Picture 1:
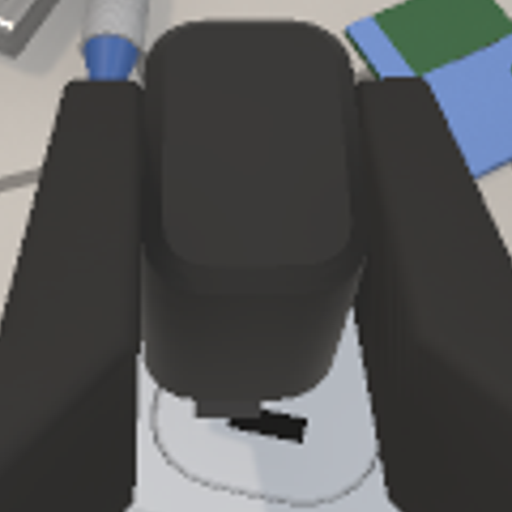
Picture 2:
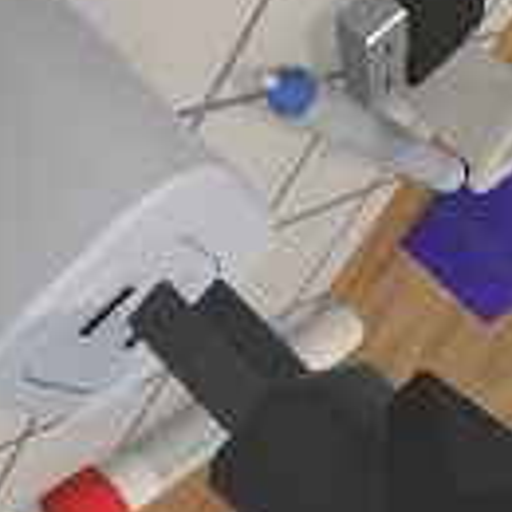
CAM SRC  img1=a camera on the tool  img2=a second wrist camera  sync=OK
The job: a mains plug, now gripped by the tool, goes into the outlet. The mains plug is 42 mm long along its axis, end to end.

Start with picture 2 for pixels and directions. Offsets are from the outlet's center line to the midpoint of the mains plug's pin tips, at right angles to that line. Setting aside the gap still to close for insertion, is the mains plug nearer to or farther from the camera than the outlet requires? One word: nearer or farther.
nearer

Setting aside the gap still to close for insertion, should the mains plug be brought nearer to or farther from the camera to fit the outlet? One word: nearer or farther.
farther

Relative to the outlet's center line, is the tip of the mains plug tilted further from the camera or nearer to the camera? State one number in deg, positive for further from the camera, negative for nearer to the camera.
1

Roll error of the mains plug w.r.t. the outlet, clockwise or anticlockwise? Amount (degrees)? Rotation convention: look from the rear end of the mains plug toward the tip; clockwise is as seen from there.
15° anticlockwise

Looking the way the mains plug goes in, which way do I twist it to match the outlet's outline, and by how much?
Clockwise, 15°

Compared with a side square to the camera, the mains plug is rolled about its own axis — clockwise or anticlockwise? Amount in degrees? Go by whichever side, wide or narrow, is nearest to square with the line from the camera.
23° anticlockwise

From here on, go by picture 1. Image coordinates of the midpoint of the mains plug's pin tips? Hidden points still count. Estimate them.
(226, 355)

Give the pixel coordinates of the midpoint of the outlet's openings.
(281, 368)

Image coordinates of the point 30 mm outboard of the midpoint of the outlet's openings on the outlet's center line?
(313, 233)

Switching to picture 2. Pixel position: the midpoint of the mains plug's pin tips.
(174, 297)

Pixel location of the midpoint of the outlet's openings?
(128, 319)

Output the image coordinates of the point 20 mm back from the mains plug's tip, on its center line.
(298, 428)

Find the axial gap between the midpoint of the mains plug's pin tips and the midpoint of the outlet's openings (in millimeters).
2.3

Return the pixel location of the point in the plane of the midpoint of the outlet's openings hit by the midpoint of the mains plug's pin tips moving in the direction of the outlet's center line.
(161, 282)

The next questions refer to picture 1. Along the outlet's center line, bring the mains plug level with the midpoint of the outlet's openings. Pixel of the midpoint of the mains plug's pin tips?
(224, 363)

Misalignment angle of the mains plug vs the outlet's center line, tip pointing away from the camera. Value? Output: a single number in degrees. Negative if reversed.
1

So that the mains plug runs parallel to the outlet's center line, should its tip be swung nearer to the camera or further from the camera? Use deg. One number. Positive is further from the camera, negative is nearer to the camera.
-1

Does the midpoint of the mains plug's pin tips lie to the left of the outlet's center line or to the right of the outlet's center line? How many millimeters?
5.8 mm left

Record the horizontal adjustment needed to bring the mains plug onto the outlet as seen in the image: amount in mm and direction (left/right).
5.8 mm right
